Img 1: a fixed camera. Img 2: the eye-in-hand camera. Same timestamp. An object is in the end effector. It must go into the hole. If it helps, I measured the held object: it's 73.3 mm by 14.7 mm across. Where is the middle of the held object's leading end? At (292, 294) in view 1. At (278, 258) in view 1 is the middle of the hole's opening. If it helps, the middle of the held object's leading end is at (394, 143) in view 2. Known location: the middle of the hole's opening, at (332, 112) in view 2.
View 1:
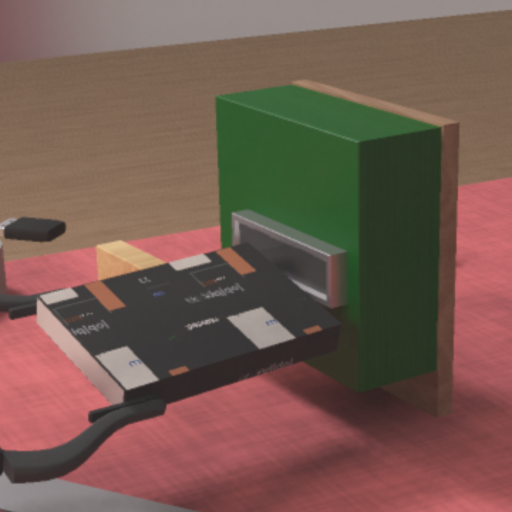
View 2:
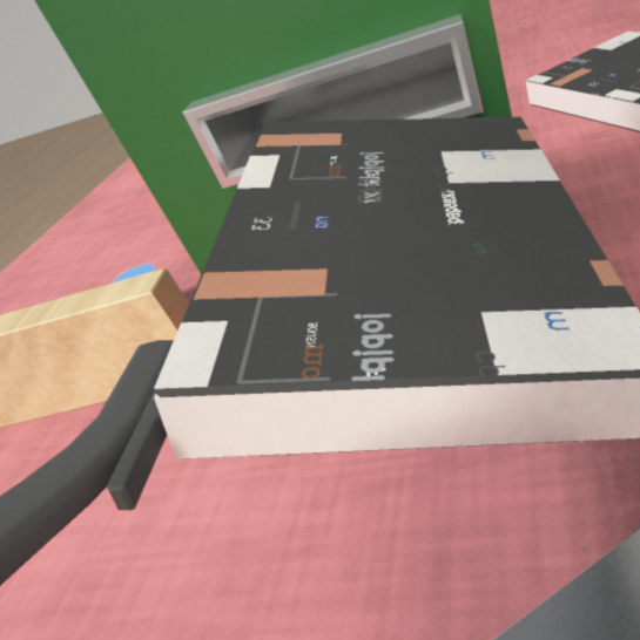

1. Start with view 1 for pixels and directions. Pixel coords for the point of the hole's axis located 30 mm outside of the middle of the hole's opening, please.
(223, 270)

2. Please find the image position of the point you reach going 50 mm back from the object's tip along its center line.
(202, 320)

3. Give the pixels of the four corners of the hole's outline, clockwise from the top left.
(236, 223), (324, 262), (324, 296), (237, 255)

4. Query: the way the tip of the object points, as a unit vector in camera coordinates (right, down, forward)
[0.79, -0.26, 0.55]

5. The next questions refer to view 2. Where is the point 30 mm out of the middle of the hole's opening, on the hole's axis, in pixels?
(319, 151)

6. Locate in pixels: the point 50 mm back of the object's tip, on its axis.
(401, 222)

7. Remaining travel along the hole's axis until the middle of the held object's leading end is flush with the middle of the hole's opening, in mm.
2.3 mm

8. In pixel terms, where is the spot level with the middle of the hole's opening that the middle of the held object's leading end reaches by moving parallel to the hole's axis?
(394, 140)

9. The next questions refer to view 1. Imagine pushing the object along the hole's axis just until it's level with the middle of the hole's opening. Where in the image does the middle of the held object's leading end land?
(296, 293)

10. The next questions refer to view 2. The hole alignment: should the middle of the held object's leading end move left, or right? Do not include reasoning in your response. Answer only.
left

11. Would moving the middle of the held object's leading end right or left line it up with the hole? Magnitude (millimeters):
left, 19.3 mm

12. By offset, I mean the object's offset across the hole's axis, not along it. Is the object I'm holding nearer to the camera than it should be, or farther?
It's farther than it should be.

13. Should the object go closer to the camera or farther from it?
Closer

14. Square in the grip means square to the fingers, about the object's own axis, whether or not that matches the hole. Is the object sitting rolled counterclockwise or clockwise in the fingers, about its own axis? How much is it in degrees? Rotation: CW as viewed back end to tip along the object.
0°

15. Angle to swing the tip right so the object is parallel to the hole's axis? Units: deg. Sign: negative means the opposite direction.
3

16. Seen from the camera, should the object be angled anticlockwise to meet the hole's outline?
Yes
